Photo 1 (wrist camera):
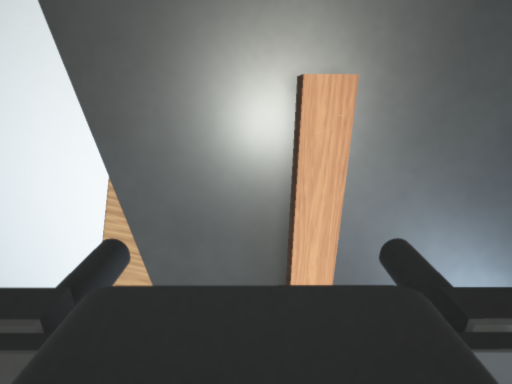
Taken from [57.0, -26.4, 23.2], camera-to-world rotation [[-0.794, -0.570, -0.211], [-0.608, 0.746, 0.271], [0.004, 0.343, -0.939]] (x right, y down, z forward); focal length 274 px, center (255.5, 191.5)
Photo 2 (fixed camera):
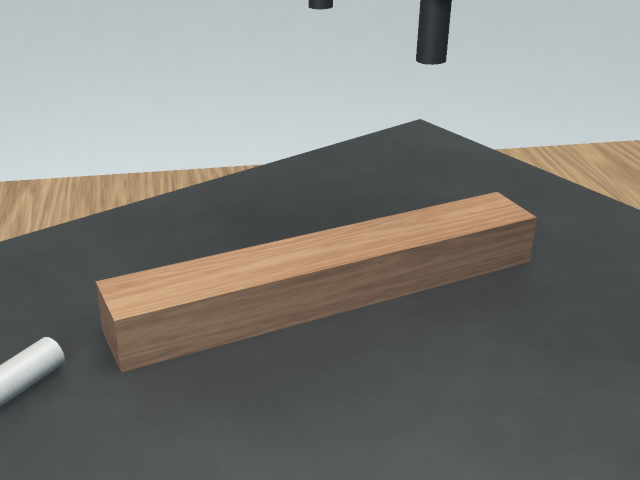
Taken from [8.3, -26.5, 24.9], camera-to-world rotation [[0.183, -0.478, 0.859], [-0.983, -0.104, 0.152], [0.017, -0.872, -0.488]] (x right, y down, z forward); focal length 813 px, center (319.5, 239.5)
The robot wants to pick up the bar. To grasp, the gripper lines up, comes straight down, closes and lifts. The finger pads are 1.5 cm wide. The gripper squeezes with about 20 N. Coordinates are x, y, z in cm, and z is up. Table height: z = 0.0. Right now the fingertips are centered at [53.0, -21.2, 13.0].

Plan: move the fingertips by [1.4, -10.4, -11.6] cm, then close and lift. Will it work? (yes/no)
no

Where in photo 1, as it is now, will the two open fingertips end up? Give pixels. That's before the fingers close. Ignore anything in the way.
[252, 54] and [402, 54]

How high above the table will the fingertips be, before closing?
1.4 cm

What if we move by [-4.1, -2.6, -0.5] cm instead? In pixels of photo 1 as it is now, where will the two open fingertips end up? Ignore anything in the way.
[242, 255] and [478, 255]

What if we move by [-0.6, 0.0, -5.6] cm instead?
[176, 209] and [348, 209]

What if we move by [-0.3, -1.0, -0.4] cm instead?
[151, 236] and [397, 235]

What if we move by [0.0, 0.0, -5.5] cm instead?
[168, 204] and [341, 204]
